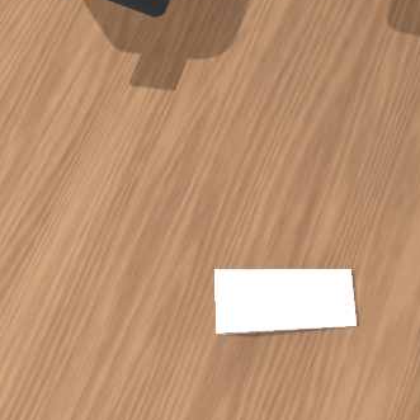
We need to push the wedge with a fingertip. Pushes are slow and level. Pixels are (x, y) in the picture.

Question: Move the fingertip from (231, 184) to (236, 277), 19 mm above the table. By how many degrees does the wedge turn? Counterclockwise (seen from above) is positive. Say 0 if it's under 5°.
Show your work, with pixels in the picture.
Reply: In the picture, it goes mostly down.
The center of mass is at (269, 301).
The push's line passes left of the center of mass.
Pushing down, left of the center of mass, turns it counterclockwise.
Answer: 15
